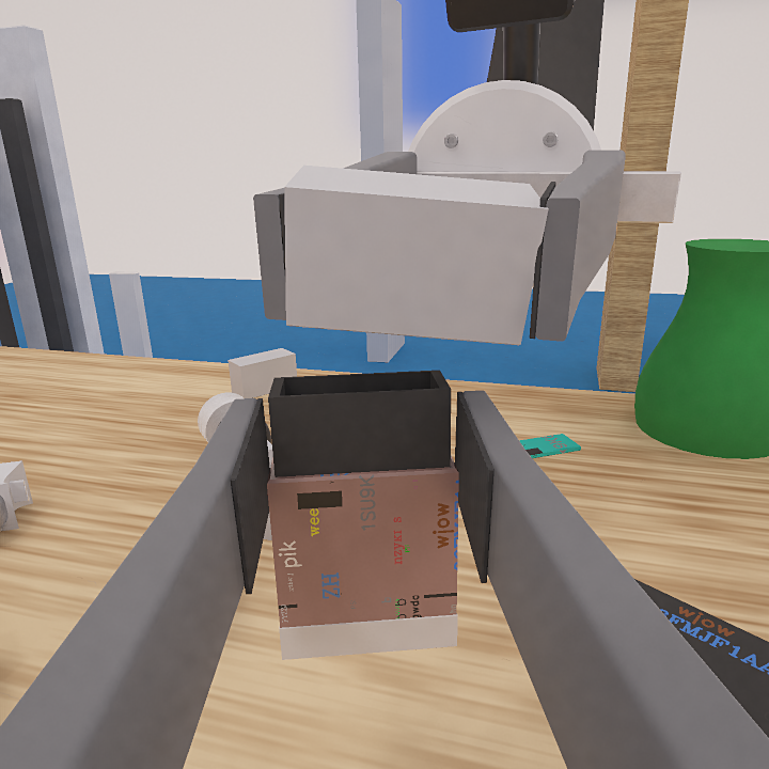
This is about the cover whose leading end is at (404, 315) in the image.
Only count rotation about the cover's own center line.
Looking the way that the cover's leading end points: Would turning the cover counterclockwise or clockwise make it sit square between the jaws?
clockwise
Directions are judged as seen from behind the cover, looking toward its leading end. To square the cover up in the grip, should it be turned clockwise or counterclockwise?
clockwise
